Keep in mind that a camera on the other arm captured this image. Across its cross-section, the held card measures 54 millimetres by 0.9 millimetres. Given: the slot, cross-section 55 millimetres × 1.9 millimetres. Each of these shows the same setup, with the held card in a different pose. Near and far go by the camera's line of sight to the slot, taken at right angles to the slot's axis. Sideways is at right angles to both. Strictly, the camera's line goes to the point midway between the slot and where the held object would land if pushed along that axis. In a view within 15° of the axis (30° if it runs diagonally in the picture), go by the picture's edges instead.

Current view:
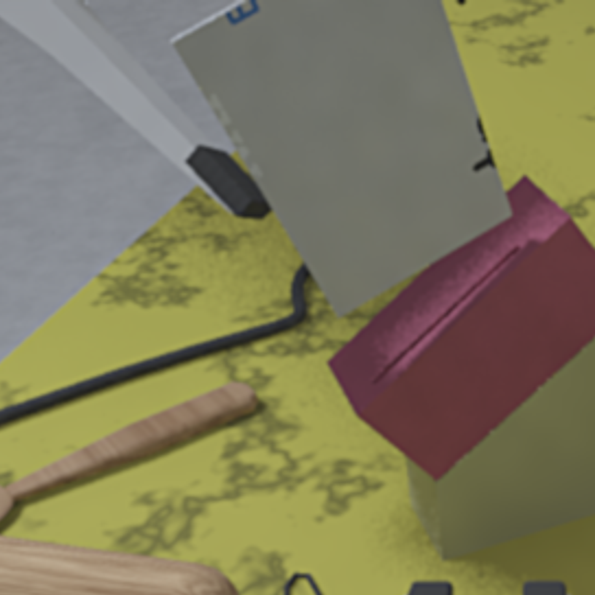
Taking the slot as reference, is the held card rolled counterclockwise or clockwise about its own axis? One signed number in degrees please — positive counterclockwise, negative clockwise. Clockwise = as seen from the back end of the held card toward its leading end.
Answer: -1
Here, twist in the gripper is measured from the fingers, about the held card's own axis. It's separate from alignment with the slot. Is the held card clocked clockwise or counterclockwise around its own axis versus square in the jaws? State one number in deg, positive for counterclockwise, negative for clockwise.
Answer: 0
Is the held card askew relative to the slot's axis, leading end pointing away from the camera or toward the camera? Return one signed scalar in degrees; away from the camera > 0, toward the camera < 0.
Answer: 15
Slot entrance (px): (444, 314)
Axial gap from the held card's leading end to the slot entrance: 15 mm

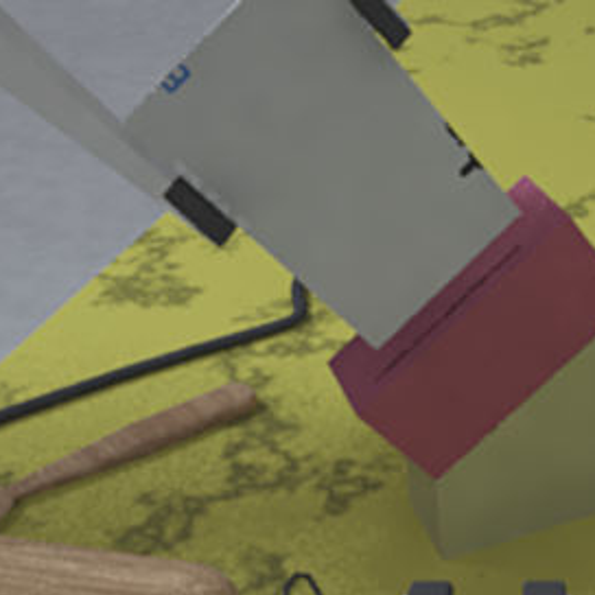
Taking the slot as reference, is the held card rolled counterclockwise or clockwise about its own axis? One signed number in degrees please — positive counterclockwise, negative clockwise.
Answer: 0
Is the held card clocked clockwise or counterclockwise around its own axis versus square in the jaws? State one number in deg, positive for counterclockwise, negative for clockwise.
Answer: 0
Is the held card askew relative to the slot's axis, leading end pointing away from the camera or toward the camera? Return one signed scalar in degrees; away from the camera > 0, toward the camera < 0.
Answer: -1
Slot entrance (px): (444, 314)
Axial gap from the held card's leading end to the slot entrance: 7 mm

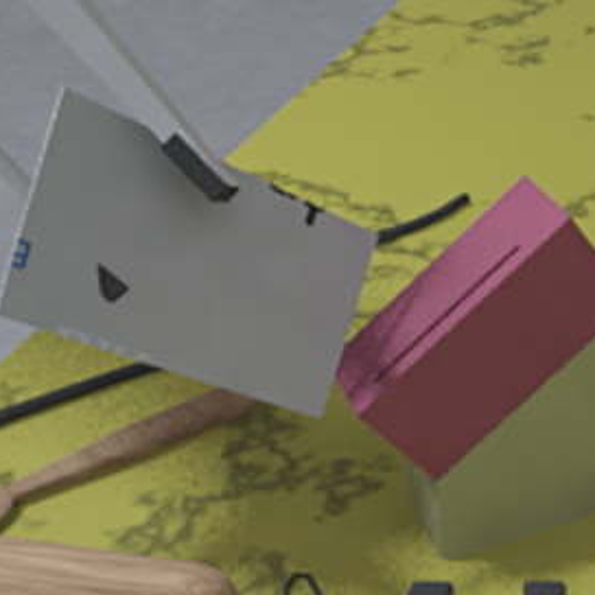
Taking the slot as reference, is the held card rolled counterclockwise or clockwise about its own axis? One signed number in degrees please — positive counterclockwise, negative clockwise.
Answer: 25
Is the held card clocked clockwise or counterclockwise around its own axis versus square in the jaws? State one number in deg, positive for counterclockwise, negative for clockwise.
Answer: 25
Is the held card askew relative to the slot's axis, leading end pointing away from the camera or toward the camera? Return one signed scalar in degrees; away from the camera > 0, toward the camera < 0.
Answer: -2
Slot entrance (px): (444, 314)
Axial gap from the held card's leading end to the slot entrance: 11 mm

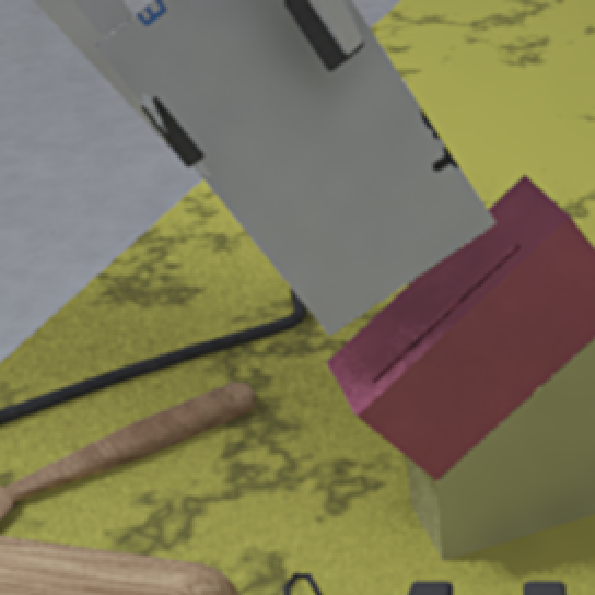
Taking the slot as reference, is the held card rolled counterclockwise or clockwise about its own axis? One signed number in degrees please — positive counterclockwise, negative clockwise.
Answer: -7
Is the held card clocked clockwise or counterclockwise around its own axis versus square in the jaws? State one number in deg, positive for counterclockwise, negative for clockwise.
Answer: 18
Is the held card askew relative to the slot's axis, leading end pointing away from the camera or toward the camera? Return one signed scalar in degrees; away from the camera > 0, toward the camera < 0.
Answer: -14
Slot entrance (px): (444, 314)
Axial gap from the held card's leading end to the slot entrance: 15 mm

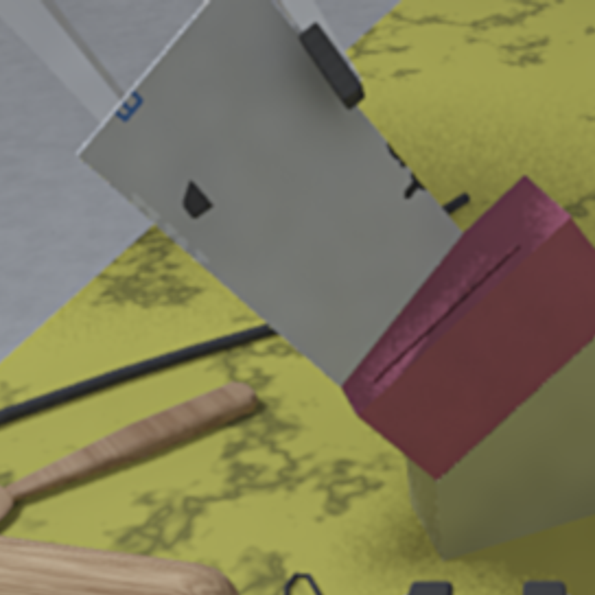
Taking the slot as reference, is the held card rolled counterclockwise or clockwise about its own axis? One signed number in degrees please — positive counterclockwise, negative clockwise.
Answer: 17
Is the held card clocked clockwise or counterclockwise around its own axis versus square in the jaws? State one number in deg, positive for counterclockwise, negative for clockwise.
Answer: 17
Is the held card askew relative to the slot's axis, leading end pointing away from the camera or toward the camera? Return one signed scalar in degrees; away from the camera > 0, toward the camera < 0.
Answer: 0
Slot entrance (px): (444, 314)
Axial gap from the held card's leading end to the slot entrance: 11 mm

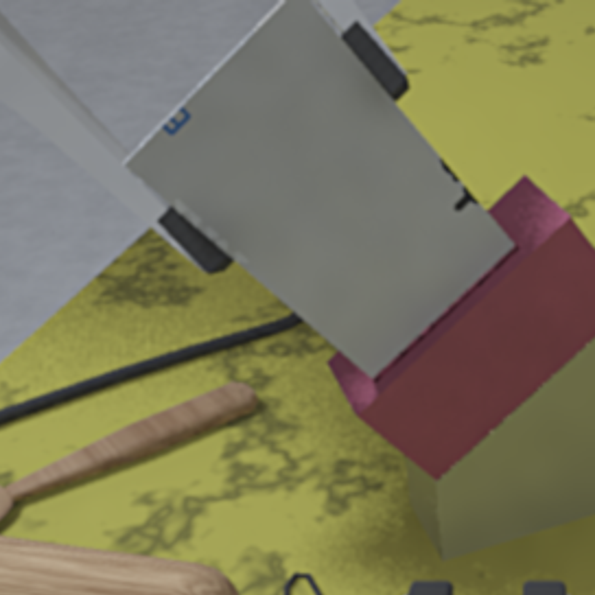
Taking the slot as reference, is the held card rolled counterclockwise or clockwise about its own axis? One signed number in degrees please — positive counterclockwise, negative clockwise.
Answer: 0
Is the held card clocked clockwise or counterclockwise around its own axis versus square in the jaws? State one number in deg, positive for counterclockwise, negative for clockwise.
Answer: 0
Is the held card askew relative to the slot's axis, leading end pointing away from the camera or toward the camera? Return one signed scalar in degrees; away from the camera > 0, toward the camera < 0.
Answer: 0
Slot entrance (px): (444, 314)
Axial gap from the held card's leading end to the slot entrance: 1 mm
